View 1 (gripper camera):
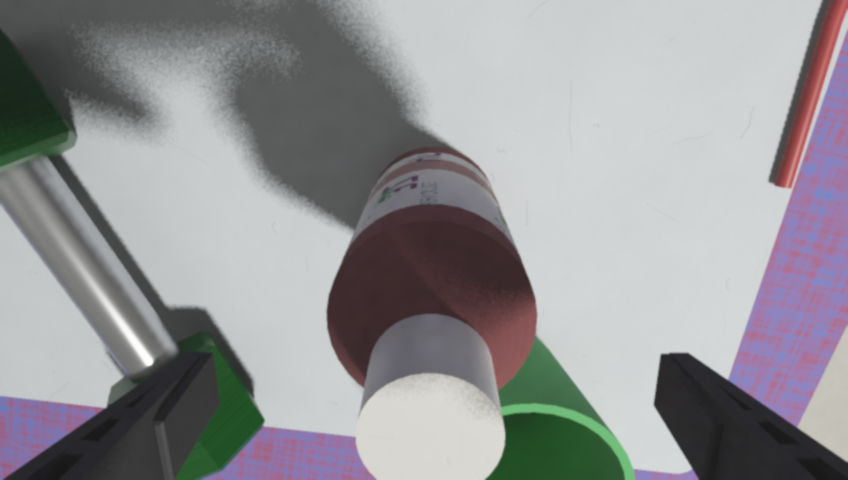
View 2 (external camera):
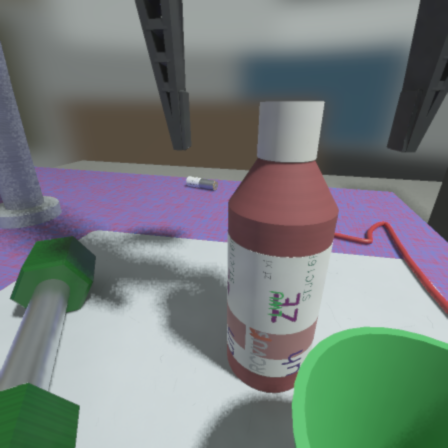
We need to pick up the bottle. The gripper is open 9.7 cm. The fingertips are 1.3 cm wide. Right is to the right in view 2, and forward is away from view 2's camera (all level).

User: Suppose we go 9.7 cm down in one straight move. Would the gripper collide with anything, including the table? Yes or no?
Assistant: Yes
